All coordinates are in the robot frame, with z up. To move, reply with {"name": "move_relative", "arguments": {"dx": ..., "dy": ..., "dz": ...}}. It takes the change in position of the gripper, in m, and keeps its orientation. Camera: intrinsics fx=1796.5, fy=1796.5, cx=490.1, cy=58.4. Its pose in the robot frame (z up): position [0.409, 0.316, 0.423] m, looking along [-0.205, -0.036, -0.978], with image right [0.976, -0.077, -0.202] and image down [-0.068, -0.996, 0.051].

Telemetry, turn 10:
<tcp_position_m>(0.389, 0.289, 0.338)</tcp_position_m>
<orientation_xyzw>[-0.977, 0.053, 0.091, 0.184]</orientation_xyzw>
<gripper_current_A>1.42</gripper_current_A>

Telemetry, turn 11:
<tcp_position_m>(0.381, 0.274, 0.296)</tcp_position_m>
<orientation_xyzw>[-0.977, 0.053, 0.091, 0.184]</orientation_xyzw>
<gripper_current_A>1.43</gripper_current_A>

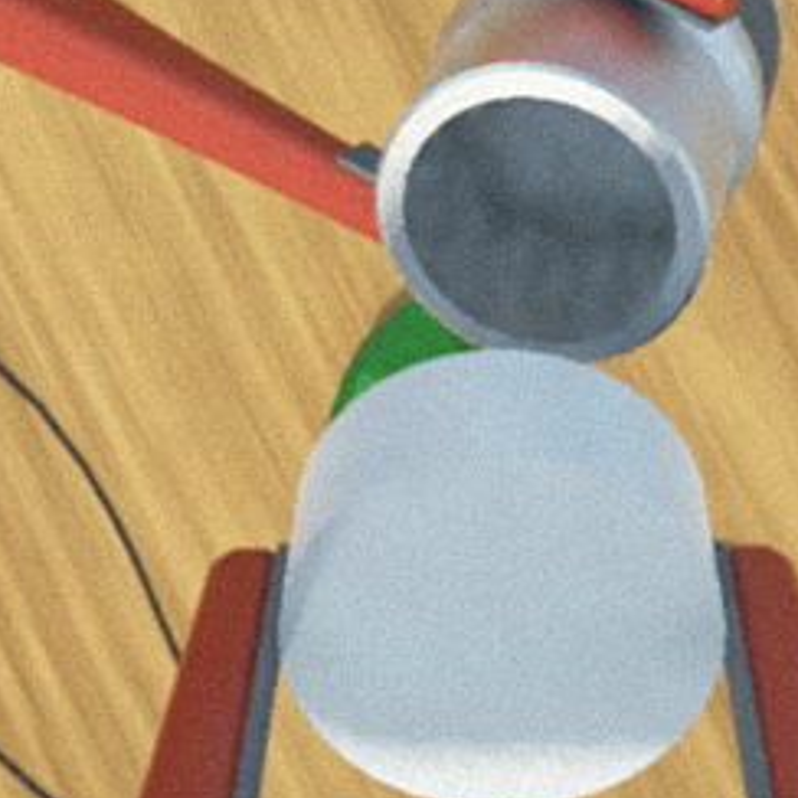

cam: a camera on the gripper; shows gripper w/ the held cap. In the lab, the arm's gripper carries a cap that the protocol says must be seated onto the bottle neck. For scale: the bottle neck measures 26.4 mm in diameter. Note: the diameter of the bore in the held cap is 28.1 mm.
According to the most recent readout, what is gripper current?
1.43 A

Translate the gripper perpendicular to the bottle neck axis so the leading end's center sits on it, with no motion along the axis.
{"name": "move_relative", "arguments": {"dx": 0.003, "dy": 0.018, "dz": 0.007}}

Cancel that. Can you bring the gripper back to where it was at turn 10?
{"name": "move_relative", "arguments": {"dx": 0.008, "dy": 0.015, "dz": 0.042}}

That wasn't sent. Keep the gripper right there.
{"name": "move_relative", "arguments": {"dx": 0.000, "dy": 0.000, "dz": 0.000}}
